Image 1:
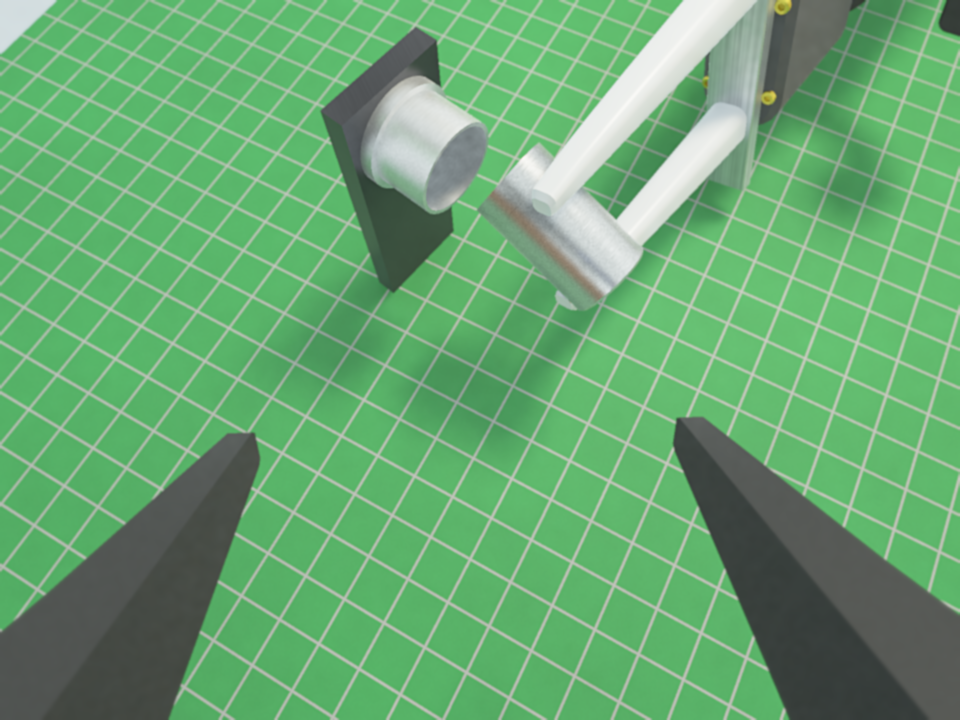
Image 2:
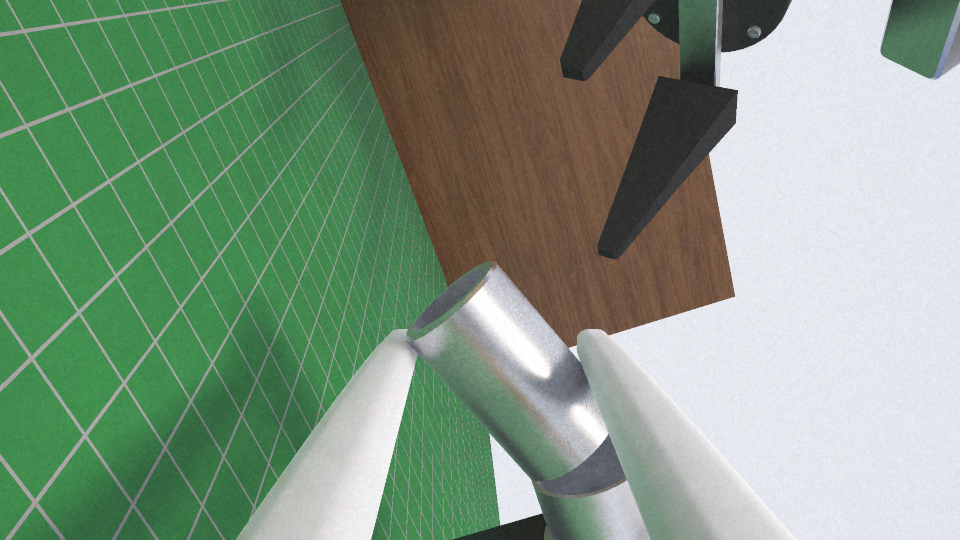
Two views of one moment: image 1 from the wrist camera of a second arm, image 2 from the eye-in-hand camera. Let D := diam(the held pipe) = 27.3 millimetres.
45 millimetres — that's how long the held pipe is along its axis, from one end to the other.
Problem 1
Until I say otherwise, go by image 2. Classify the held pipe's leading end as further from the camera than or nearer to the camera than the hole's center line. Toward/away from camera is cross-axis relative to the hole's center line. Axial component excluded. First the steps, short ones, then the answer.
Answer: Image 2: leading end at (570,437), hole at (587,462)
Image 1: leading end at (507,177), hole at (456,169)
Let g be the gap along the axis, d the offset away from image 2's camera, and s the offset to the right in image 2
s ≈ -2.3 mm
In image 2 it looks 6.6 mm out along the axis: 0.87 g + 0.49 d = 6.6
In image 1 it looks -6.7 mm across the axis (down is positive): 0.88 d - 0.48 s = -6.7
Solving: g = 12.6 mm, d = -8.9 mm
Answer: Nearer
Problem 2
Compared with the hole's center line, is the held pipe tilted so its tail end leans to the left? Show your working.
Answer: Leading end at (570,437)
30 mm back along its center line: (491,347)
If it were straight, that would be at (533,324)
The difference has a component of 47.3 px to the left
At about 4.29 px/mm, that's 47.3 / 4.29 = 11.0 mm
Its tail end leans asin(11.0 / 30) = 22° that way, so its leading end points to the right
Answer: Yes
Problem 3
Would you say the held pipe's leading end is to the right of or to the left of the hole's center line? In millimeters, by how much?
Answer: Left, 2.3 mm
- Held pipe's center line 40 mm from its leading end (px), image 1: (599,268)
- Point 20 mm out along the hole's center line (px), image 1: (508,205)
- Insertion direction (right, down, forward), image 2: [0.31, 0.93, 0.21]
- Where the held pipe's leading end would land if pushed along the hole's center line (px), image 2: (584,482)
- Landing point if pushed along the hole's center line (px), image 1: (475,155)
